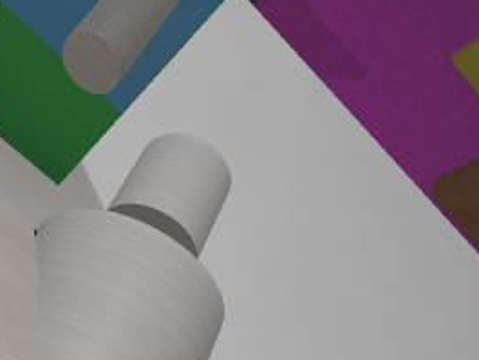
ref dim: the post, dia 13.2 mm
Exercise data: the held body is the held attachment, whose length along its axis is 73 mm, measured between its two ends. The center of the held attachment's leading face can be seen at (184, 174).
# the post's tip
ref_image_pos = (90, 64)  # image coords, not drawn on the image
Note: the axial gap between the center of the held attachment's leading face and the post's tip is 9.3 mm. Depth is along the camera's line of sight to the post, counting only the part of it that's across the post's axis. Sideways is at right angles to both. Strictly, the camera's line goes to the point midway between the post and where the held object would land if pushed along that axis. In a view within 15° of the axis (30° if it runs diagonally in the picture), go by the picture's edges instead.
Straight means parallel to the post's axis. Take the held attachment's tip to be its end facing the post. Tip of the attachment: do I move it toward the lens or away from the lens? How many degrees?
Toward the lens, 2°

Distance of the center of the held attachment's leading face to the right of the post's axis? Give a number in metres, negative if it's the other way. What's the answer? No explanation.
+0.0281

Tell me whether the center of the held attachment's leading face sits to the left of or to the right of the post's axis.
right

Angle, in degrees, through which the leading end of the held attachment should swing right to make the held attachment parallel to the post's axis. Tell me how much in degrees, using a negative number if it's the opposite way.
0

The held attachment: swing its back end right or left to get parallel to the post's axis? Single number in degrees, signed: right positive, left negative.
0

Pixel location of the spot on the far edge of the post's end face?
(80, 86)

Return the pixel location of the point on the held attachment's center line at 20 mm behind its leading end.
(147, 243)

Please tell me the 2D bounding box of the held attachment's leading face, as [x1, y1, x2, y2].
[140, 132, 231, 210]

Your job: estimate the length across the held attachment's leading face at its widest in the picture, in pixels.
95

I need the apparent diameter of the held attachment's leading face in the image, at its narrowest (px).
73

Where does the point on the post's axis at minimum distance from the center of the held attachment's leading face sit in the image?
(69, 90)

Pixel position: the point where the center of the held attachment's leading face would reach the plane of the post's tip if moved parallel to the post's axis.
(201, 145)

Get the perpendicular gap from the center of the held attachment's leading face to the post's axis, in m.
0.0281
